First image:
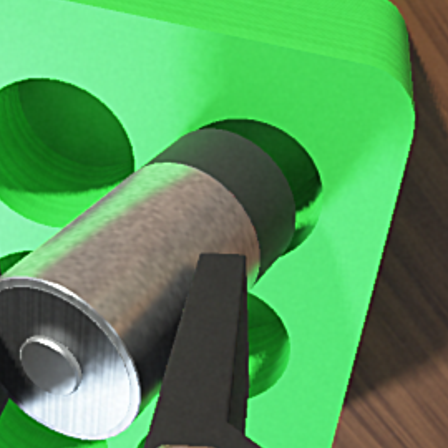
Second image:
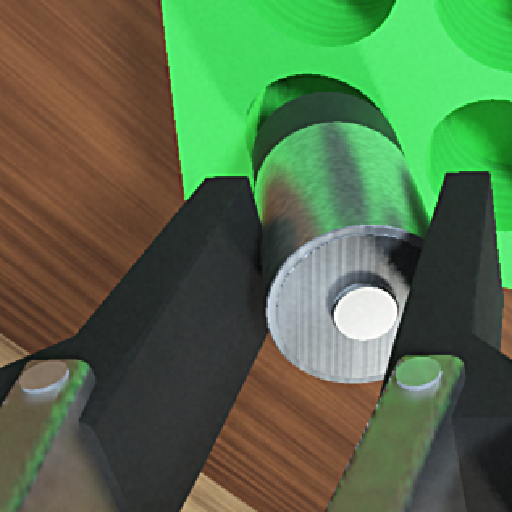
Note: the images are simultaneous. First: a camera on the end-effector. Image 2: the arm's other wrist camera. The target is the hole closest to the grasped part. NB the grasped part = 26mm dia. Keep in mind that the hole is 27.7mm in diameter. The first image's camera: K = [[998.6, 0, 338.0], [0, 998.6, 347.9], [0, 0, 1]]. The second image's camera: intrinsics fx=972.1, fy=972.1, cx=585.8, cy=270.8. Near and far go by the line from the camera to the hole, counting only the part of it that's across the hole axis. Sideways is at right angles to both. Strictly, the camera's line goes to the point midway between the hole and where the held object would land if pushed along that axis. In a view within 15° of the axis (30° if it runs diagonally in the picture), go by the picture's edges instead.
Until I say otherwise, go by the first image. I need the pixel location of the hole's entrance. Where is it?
[243, 194]
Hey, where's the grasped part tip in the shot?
[227, 200]
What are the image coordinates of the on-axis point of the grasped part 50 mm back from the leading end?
[53, 363]
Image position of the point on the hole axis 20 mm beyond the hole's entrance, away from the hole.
[229, 250]
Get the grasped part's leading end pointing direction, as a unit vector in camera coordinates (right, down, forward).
[0.38, -0.54, 0.75]
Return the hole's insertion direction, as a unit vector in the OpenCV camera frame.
[0.03, -0.57, 0.82]
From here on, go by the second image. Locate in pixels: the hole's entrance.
[320, 144]
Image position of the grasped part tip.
[328, 159]
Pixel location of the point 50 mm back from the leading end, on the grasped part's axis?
[364, 309]
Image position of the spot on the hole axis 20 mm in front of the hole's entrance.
[289, 200]
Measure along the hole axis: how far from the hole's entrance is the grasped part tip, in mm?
4.4 mm
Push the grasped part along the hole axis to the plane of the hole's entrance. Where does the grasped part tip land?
[334, 148]
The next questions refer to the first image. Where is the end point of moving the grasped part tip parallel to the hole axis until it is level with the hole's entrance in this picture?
[230, 189]
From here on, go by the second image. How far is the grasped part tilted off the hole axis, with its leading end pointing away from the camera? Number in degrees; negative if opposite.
13
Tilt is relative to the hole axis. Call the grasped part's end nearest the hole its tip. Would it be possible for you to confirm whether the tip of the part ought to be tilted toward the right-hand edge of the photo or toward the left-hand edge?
It ought to be tilted toward the right-hand edge.
